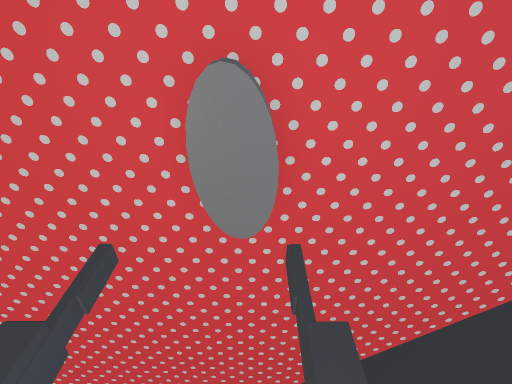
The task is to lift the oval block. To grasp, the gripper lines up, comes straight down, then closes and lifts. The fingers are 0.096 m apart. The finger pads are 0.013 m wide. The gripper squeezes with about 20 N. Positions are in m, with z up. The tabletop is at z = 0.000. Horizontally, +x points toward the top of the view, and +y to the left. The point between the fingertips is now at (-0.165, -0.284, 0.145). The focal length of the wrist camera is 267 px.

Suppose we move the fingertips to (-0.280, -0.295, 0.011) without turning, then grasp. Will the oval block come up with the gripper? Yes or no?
No

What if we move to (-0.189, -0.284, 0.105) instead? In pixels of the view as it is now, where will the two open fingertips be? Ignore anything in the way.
(149, 235) and (278, 236)

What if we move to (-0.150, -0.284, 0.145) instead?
(108, 233) and (287, 233)

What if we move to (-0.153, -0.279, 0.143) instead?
(103, 233) and (278, 233)

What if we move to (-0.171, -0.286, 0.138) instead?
(127, 251) and (287, 251)
